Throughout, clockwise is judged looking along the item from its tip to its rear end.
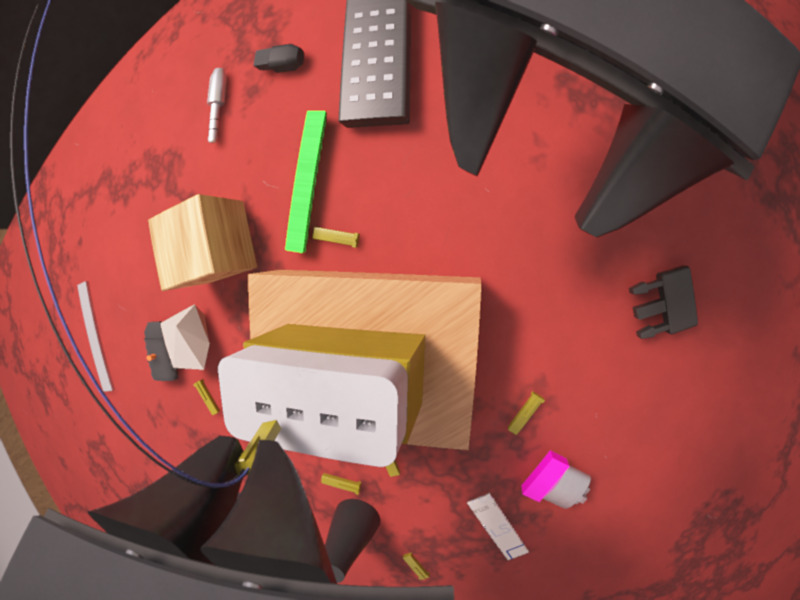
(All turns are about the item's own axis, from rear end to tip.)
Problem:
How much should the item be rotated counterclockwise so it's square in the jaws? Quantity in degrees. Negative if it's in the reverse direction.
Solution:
+17
